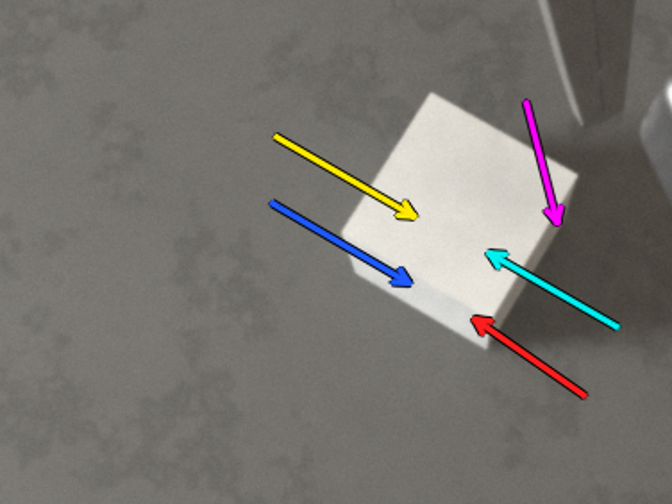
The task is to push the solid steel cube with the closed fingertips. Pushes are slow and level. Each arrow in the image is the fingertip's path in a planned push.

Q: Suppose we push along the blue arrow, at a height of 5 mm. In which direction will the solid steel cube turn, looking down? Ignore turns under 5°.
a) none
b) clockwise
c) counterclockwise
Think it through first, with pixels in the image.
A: The push goes from (272, 203) to (409, 283).
In the image, it goes mostly right.
The center of mass is at (460, 227). Projected to the push's height, it's at (459, 243).
The push's line passes below the center of mass.
Pushing right, below the center of mass, turns it counterclockwise.
Answer: c
